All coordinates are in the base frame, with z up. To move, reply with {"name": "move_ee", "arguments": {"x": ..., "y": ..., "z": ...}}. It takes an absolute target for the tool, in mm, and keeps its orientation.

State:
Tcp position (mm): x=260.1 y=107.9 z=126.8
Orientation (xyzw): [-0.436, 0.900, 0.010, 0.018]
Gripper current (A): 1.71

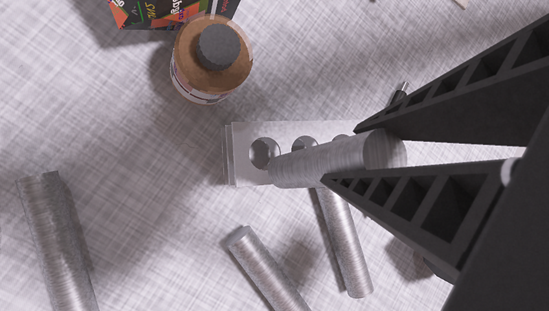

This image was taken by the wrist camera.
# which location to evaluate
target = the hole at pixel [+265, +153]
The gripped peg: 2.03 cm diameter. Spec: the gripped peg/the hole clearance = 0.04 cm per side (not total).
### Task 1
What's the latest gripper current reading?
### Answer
1.71 A

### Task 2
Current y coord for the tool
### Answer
107.9 mm
